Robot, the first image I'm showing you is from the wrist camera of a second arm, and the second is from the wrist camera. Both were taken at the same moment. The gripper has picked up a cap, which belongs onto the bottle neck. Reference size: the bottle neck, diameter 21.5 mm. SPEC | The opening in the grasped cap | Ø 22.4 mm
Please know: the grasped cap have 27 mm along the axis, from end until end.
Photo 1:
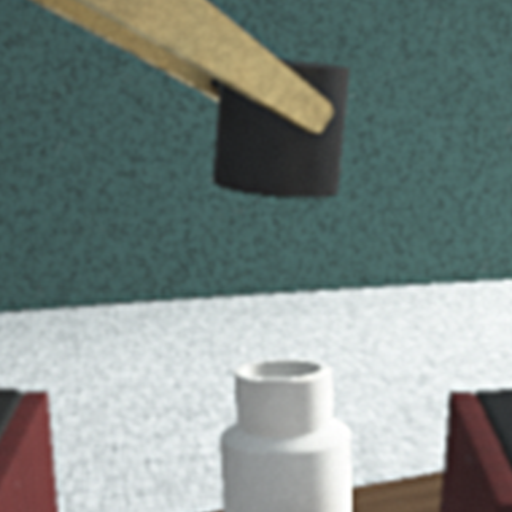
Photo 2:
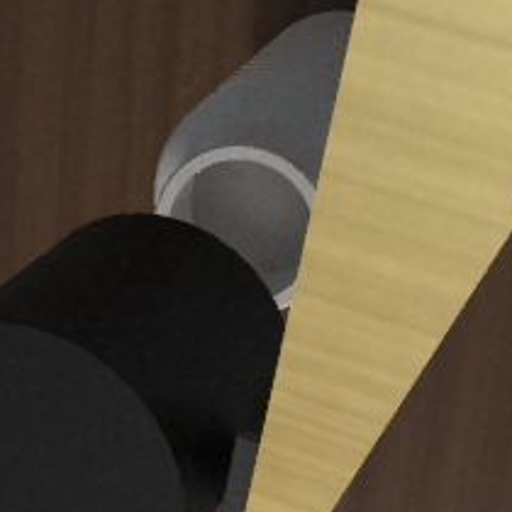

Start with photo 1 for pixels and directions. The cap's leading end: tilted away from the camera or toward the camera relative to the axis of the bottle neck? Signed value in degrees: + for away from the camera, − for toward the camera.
6
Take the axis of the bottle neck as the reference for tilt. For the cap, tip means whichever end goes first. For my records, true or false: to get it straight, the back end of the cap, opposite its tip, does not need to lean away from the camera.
False
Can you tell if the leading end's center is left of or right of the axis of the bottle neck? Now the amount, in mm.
left, 0.1 mm
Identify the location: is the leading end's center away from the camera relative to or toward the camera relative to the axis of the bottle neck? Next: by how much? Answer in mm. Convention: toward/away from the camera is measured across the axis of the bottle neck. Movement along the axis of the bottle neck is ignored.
away, 0.2 mm
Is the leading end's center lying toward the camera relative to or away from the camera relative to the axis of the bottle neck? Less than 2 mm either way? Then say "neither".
neither
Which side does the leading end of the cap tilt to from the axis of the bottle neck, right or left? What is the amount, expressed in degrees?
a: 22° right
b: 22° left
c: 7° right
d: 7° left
d
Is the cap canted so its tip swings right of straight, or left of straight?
Left
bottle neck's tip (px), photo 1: (282, 368)
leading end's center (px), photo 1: (275, 186)
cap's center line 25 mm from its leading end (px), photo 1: (284, 71)
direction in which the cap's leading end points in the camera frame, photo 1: [-0.08, 0.94, 0.33]
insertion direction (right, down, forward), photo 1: [0.04, 0.97, 0.23]
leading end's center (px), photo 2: (155, 349)
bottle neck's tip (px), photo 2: (240, 232)
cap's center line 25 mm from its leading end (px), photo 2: (36, 469)
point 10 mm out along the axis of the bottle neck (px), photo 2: (221, 256)
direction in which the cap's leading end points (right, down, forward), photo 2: [0.43, -0.42, 0.80]
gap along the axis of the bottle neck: 40.2 mm
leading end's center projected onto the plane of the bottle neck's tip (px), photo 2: (242, 232)
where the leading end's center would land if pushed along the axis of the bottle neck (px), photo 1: (281, 368)
